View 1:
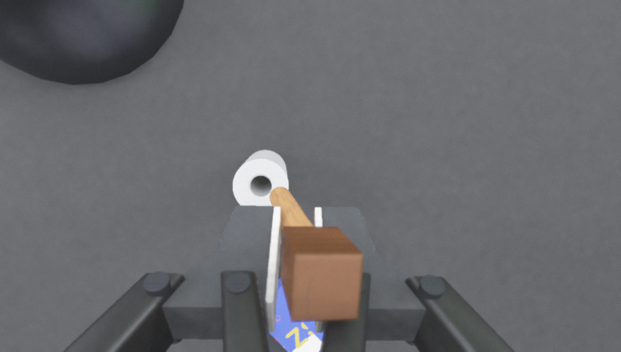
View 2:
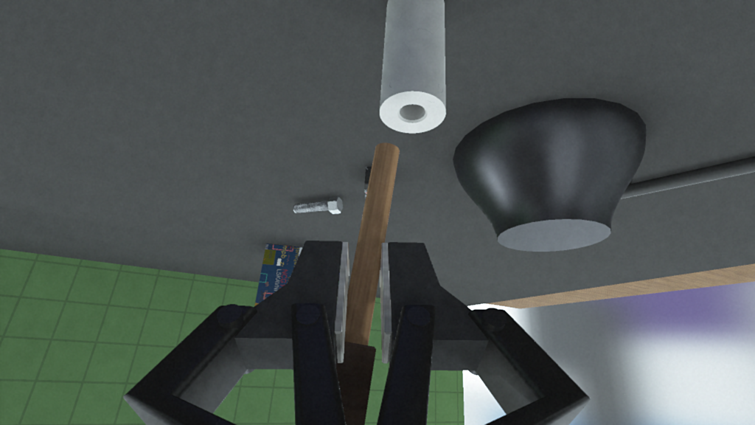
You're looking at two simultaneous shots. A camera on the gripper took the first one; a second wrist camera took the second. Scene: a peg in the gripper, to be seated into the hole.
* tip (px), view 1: (280, 196)
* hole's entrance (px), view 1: (260, 186)
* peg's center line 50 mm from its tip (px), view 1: (304, 243)
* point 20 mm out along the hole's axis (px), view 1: (257, 196)
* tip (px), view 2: (387, 149)
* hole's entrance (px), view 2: (412, 113)
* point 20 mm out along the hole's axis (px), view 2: (410, 169)
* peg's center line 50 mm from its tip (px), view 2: (357, 321)
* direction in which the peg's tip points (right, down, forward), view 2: [0.16, -0.91, 0.37]
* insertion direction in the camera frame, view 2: [0.06, -0.93, 0.37]
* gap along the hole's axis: 14 mm
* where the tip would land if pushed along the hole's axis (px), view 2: (389, 110)
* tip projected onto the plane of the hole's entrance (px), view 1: (280, 189)
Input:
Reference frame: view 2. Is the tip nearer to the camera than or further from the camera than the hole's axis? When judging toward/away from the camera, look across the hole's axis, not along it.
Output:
nearer
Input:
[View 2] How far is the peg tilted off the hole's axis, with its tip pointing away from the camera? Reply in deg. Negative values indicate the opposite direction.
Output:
1
